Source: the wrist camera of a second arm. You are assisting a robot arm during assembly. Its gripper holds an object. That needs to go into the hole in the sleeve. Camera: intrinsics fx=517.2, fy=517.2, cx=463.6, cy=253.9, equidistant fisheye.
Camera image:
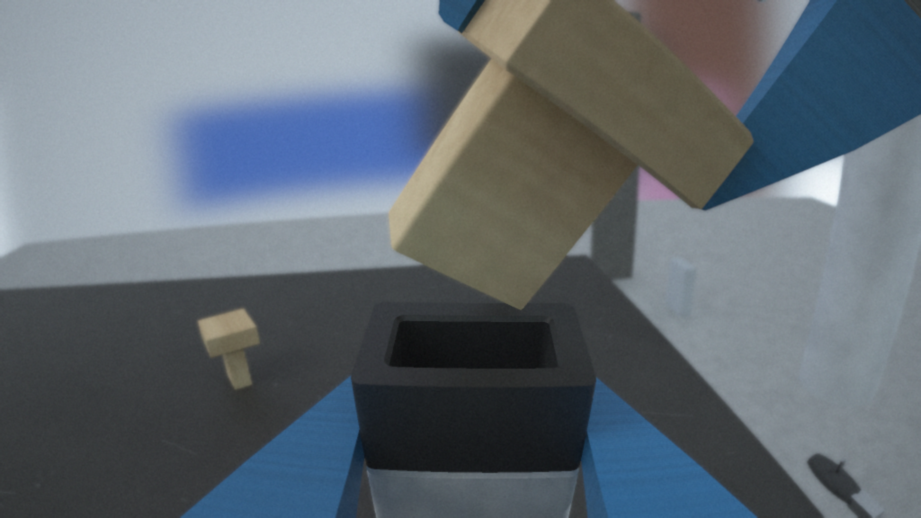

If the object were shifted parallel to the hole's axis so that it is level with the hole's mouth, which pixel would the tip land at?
(455, 309)
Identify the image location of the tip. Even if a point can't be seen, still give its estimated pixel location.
(455, 260)
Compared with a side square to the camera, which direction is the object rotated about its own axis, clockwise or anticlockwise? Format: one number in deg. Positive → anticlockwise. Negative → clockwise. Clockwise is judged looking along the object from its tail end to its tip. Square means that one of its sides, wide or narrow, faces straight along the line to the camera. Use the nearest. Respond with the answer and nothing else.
+25.8
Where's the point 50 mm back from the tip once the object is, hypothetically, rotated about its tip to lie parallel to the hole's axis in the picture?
(453, 10)
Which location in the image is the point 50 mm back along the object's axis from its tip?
(603, 59)
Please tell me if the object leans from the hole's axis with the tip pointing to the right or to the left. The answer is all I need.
left
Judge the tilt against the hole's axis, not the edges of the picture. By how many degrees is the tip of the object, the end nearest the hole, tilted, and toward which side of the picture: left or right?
33.8° to the left
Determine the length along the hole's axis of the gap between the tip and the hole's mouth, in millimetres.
11.8 mm
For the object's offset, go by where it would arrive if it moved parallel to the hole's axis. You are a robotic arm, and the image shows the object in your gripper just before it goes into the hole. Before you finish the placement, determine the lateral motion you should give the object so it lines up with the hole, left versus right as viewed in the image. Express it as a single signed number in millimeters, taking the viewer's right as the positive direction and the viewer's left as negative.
+3.7 mm
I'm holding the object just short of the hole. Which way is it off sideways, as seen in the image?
Left.
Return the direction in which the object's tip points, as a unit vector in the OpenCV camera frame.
[-0.55, 0.75, 0.36]
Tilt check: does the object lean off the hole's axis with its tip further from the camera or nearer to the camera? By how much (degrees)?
further, 0.4°
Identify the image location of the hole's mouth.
(474, 340)
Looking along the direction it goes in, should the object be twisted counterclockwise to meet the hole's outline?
No.
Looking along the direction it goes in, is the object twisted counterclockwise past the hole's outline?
Yes.
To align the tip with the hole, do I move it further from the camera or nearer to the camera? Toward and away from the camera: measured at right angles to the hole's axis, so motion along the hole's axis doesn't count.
nearer
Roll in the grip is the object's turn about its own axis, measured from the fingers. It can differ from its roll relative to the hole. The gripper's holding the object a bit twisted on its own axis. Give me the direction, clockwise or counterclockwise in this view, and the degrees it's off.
Counterclockwise, 28.8°
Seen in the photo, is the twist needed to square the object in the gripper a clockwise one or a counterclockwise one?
It's a clockwise twist.
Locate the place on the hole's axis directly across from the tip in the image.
(474, 288)
